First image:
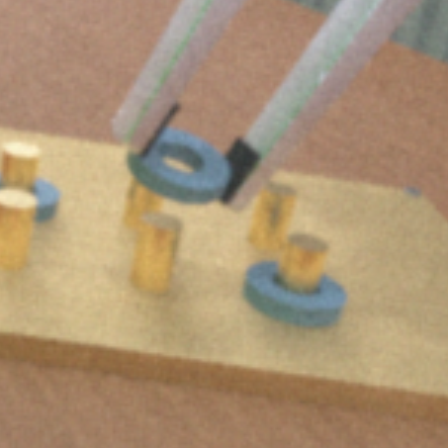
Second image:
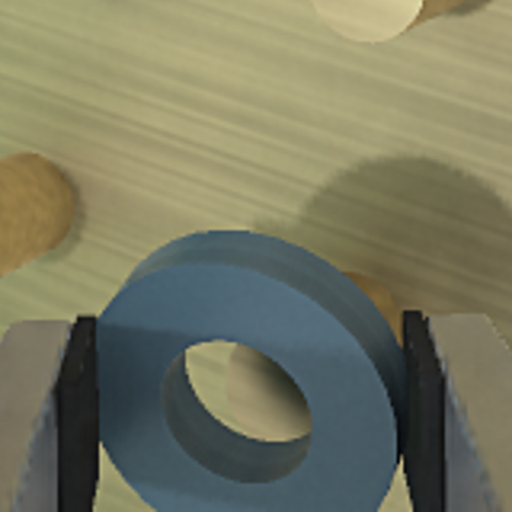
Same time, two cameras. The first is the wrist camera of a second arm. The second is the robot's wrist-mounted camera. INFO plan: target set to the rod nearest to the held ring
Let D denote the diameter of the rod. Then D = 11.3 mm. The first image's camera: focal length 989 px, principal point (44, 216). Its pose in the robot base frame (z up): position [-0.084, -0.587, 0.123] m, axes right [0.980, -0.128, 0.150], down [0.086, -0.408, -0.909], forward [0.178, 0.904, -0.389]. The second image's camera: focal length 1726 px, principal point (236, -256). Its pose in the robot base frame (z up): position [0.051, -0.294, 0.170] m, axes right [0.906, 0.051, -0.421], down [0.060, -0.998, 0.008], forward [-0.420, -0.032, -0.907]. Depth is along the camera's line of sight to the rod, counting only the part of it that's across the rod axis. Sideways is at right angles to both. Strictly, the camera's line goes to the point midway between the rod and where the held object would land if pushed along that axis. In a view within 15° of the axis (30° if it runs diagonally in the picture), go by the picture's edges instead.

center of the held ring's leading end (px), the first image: (173, 173)
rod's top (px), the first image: (162, 220)
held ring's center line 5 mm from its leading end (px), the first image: (180, 158)
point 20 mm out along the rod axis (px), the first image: (177, 149)
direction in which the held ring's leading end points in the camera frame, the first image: [-0.27, 0.77, 0.58]
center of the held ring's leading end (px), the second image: (257, 373)
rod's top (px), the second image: (280, 390)
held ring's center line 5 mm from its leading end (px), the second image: (238, 408)
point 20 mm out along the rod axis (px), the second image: (182, 476)
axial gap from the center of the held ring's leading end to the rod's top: 11.1 mm
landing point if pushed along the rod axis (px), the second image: (308, 331)
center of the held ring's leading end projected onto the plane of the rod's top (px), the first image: (165, 212)
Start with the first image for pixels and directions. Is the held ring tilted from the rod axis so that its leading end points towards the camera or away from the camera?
away
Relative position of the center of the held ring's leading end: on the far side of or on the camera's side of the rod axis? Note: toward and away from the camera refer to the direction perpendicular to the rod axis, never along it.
far side
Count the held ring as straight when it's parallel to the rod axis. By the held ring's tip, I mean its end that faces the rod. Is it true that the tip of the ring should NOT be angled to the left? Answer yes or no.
yes
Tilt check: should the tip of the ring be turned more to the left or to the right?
right
